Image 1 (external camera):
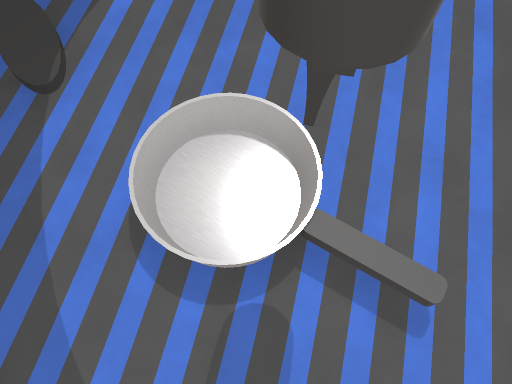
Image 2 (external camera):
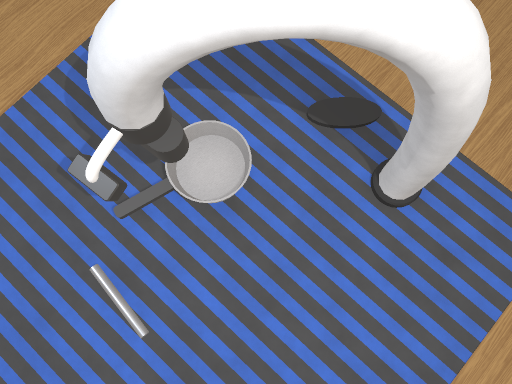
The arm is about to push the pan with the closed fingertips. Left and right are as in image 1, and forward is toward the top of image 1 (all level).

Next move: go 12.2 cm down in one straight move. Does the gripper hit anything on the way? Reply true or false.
false
